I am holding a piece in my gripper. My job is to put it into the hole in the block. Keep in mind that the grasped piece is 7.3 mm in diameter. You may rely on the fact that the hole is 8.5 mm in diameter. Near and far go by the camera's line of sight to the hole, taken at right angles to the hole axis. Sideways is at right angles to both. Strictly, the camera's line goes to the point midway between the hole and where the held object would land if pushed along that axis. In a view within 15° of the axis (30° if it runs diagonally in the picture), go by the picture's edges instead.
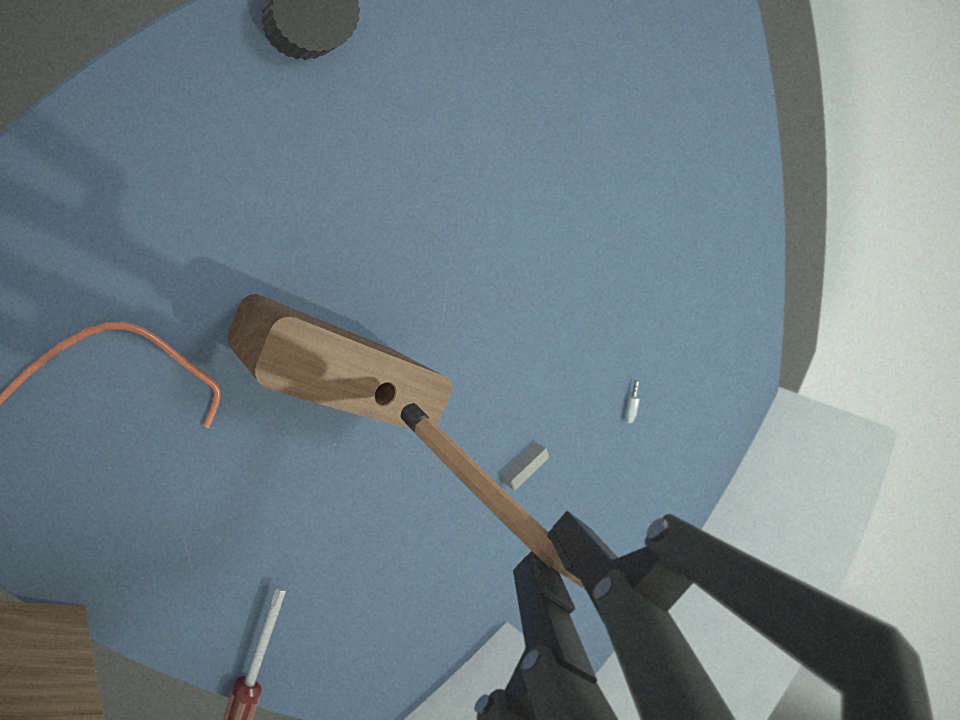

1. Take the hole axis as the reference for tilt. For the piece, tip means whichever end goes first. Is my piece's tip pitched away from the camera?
No.
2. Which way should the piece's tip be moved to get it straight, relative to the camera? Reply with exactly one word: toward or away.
away
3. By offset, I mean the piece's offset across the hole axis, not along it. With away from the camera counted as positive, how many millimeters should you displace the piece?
-1.1 mm
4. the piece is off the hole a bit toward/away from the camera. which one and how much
away, 1.1 mm
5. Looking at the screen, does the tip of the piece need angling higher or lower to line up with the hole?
Lower
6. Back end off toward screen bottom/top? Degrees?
Toward screen bottom, 10°
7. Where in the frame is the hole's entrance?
(385, 394)
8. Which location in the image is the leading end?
(407, 410)
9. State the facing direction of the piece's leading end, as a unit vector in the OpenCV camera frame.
[-0.66, -0.54, 0.52]
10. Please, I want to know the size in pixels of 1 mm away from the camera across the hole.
2.2
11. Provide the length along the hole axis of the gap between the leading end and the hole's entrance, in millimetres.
13.6
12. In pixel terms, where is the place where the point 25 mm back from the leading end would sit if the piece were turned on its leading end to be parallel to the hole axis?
(452, 439)
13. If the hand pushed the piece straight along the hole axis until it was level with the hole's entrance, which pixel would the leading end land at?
(387, 396)
